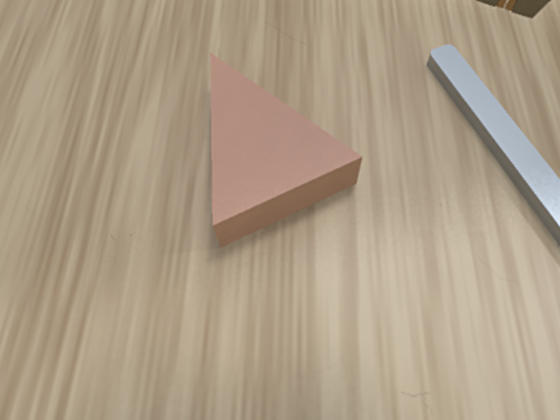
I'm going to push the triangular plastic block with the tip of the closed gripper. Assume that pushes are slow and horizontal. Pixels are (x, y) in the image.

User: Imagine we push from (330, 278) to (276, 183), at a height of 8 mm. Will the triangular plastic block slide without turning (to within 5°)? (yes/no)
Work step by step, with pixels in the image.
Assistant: In the image, it goes mostly up.
The center of mass is at (262, 153).
The push's line passes through the center of mass.
Pushing up, through the center of mass, slides it with almost no turn.
Answer: yes
